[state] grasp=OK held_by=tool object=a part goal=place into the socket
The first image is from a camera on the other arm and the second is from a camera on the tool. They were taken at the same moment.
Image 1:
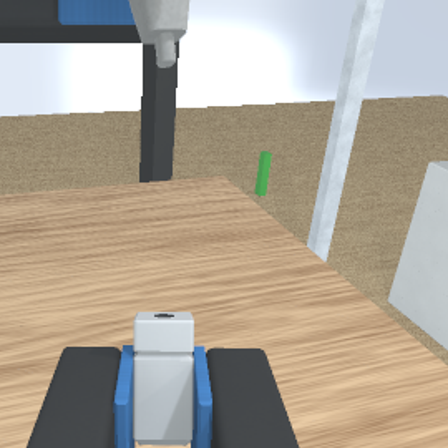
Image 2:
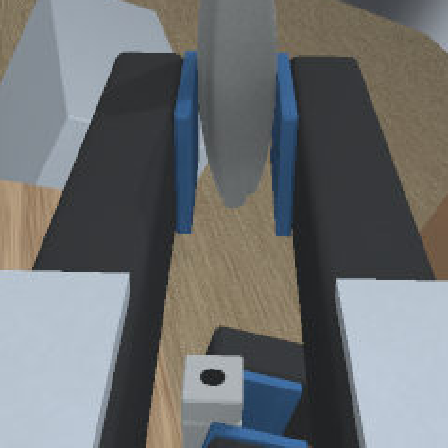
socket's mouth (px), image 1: (163, 315)
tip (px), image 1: (166, 64)
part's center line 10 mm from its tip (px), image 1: (160, 6)
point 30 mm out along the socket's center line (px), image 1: (165, 157)
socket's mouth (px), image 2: (212, 377)
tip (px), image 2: (234, 202)
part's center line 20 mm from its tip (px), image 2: (235, 117)
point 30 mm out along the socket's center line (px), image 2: (213, 267)
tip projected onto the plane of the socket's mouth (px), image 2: (231, 376)
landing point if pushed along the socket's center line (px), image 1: (164, 318)
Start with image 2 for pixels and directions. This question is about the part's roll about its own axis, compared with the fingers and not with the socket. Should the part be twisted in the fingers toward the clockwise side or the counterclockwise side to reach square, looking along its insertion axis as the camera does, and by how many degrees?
the clockwise side, 21 degrees
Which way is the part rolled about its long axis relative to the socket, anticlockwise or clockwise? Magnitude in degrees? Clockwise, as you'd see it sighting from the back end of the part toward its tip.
21 degrees anticlockwise
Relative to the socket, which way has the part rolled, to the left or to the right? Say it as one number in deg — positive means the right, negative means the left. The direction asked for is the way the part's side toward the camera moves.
21
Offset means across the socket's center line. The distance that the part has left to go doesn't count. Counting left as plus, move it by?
4.0 mm
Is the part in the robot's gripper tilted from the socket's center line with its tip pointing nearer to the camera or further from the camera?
further
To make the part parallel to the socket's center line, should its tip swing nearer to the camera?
yes
